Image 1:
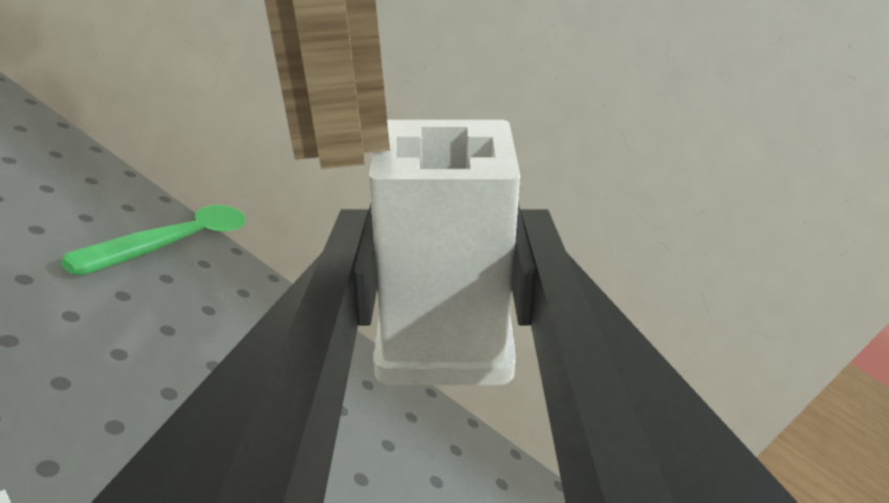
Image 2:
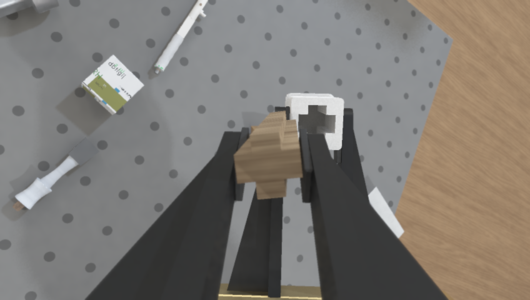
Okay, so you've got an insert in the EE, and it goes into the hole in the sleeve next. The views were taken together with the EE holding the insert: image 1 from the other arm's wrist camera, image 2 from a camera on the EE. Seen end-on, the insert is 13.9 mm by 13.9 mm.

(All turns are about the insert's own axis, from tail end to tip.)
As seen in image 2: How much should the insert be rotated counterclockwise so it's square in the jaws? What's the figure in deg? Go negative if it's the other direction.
-8
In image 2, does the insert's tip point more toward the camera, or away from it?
Away
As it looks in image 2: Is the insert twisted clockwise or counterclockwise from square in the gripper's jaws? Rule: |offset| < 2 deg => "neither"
Counterclockwise
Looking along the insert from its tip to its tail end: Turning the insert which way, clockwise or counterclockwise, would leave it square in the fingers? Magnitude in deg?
Counterclockwise, 8 deg
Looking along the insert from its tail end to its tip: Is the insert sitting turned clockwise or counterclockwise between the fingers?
Counterclockwise
